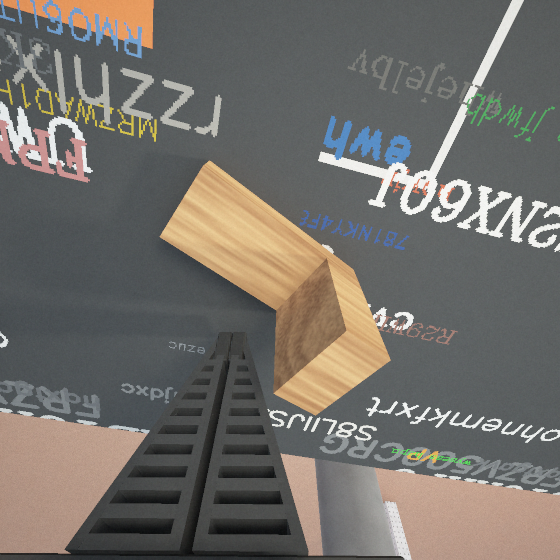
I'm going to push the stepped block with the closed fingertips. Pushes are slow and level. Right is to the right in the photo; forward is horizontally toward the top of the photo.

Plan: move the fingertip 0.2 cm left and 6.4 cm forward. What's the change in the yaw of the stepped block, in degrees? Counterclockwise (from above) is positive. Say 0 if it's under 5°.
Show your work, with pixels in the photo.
The push goes from [234, 341] to [216, 226].
In the photo, it goes mostly up.
The center of mass is at [290, 289]. Projected to the push's height, it's at [290, 276].
The push's line passes left of the center of mass.
Pushing up, left of the center of mass, turns it clockwise.
Answer: -29

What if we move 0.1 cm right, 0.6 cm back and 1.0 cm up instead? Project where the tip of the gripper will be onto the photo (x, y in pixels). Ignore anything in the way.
[234, 363]

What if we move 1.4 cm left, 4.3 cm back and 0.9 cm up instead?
[213, 409]

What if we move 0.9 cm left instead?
[217, 341]

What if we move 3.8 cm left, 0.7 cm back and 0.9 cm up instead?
[159, 362]
